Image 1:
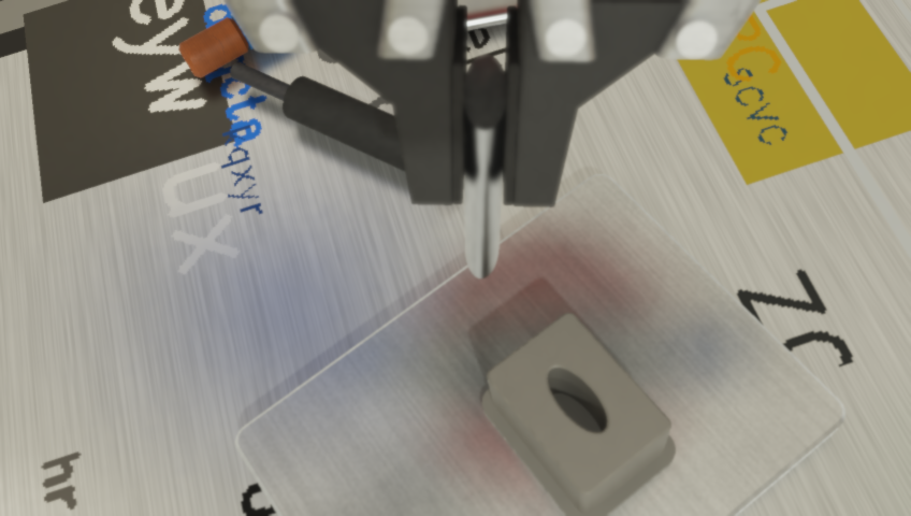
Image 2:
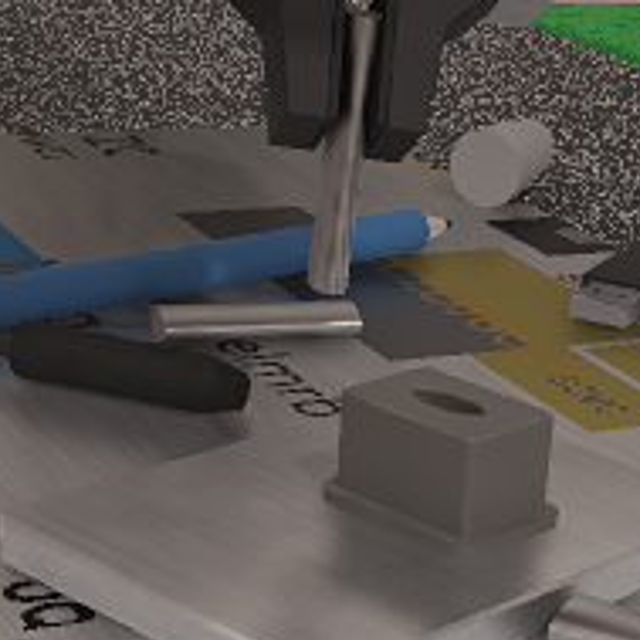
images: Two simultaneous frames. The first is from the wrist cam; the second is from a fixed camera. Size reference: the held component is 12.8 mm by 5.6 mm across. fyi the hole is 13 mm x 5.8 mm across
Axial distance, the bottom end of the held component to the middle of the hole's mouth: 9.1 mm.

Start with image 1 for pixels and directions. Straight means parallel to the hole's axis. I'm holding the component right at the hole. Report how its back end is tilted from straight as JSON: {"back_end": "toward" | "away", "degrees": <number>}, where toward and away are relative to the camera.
{"back_end": "away", "degrees": 3}
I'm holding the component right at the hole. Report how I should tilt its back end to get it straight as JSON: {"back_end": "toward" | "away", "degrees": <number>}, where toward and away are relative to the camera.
{"back_end": "toward", "degrees": 3}
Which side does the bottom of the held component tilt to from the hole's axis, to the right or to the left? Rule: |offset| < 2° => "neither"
left
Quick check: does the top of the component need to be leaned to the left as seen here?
Yes.
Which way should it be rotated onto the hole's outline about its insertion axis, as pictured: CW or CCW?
CCW
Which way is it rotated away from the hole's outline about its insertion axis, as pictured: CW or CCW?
CW
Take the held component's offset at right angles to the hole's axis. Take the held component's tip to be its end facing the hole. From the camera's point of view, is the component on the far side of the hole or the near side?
The far side
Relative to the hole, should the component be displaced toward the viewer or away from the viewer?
Toward the viewer
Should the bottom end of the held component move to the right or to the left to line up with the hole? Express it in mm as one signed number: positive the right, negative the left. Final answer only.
13
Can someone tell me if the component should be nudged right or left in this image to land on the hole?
It should be nudged right.
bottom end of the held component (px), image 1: x=481, y=244
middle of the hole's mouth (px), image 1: x=577, y=398
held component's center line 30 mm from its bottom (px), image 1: x=484, y=128
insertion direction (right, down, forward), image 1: [0.11, 0.45, 0.89]
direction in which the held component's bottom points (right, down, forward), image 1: [0.01, 0.51, 0.86]
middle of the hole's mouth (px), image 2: x=447, y=401
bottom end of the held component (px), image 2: x=326, y=284
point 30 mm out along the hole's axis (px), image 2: x=464, y=183
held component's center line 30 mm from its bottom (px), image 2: x=354, y=69
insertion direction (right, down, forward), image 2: [-0.08, 0.85, 0.51]
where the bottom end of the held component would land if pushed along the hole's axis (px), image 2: x=323, y=345
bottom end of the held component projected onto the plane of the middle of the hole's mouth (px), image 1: x=486, y=269
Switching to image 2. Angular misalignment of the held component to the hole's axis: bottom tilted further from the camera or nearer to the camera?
nearer
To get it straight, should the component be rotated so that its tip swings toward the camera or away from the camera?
Away from the camera
